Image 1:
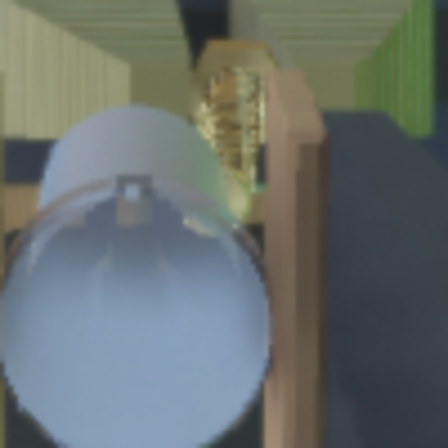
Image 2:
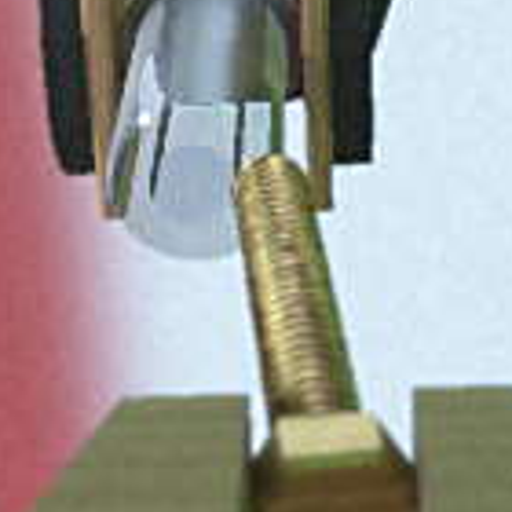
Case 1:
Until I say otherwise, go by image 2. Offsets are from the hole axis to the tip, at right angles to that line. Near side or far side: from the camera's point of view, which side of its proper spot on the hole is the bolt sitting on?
Near side

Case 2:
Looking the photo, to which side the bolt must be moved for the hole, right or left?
Left

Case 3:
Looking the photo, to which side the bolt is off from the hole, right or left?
Right

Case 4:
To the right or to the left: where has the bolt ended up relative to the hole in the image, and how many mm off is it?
To the right, 4.9 mm

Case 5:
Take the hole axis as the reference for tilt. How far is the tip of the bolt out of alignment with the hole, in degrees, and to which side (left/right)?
5.5 degrees, left

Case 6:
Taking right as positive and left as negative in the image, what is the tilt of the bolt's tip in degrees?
-5.5°

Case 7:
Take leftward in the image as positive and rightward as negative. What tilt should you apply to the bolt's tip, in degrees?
-5.5°
